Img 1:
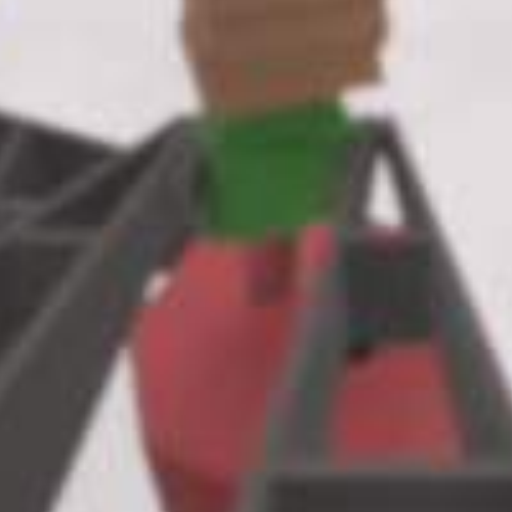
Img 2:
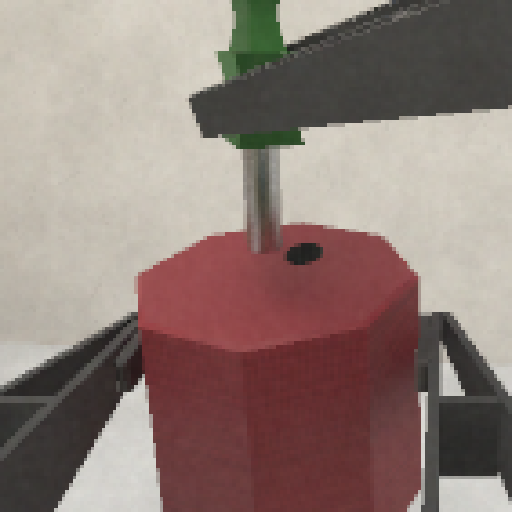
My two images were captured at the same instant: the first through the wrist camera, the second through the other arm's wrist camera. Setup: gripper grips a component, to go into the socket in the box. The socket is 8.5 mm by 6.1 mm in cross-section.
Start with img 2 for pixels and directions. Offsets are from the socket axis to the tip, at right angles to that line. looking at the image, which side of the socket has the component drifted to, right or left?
left
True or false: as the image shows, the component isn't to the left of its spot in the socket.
False
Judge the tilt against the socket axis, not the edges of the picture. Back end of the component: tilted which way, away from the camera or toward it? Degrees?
Away from the camera, 8°
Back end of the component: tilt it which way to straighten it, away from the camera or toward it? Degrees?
Toward the camera, 8°
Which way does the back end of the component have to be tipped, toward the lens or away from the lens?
Toward the lens
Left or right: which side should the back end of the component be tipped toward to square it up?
Left
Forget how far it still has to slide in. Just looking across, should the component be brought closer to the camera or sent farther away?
farther away
